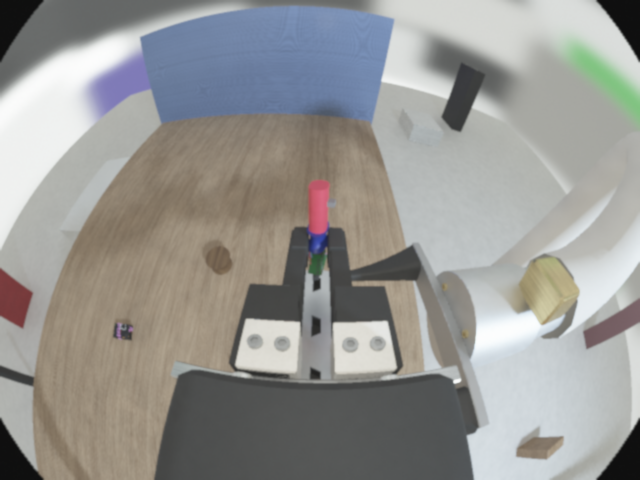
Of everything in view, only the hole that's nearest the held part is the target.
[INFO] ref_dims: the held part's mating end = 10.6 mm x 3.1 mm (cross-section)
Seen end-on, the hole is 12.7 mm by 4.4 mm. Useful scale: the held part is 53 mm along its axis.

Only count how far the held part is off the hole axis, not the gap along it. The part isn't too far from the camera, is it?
No, it isn't.

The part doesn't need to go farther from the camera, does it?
Yes, it does.

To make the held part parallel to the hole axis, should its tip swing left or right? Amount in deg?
0°

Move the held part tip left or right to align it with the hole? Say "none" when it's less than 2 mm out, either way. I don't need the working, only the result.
none
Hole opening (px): (316, 283)
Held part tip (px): (317, 274)
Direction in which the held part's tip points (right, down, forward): [-0.02, 0.80, 0.60]
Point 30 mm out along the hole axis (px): (317, 244)
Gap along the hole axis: 11.0 mm
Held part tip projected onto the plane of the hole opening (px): (317, 287)
